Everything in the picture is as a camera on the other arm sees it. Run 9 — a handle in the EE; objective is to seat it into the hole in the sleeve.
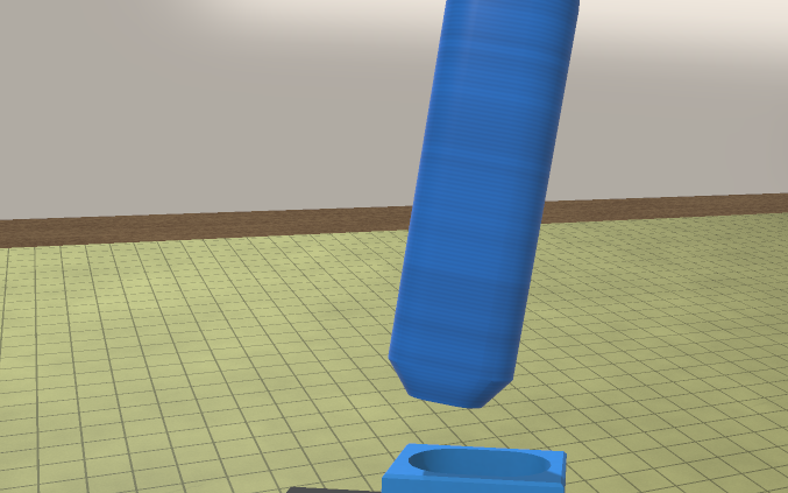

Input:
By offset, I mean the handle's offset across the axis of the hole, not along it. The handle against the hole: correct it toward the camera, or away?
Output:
toward the camera
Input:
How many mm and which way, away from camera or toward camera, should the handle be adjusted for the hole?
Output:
3.0 mm toward the camera.
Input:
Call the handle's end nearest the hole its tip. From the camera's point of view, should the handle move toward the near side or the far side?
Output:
Toward the near side.
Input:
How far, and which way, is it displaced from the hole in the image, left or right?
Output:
4.4 mm left
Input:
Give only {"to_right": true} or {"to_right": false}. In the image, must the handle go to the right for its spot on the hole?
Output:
{"to_right": true}
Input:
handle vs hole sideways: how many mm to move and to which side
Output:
4.4 mm, right
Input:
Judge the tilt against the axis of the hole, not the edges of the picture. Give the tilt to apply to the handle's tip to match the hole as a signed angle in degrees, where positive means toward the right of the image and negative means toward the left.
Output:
+8°
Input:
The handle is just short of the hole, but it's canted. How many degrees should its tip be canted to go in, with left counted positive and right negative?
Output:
-8°
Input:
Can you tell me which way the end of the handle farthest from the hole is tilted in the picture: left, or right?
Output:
Right
